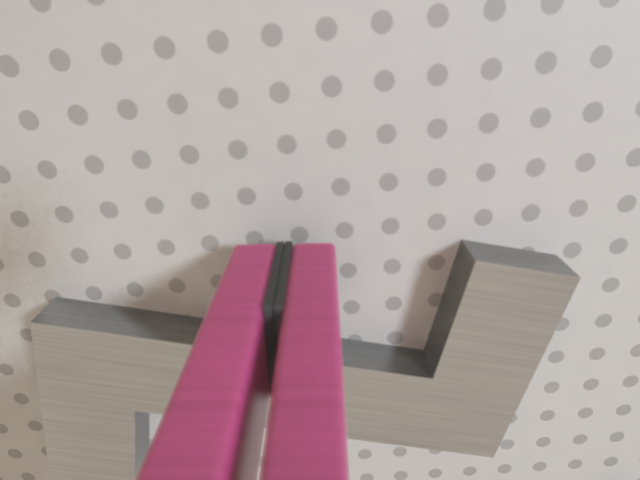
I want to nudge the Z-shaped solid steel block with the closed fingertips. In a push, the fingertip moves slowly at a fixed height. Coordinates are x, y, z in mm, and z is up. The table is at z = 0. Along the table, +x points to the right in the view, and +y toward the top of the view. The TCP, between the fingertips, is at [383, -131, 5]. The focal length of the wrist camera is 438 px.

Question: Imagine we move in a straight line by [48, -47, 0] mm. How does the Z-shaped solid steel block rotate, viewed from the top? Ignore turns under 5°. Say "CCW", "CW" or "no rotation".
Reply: CW
